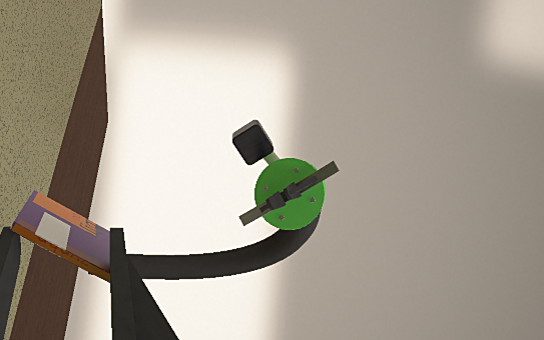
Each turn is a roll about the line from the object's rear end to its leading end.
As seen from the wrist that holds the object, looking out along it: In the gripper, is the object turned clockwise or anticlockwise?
clockwise
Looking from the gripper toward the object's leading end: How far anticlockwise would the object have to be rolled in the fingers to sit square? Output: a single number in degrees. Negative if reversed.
29
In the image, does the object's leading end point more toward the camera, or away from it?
away
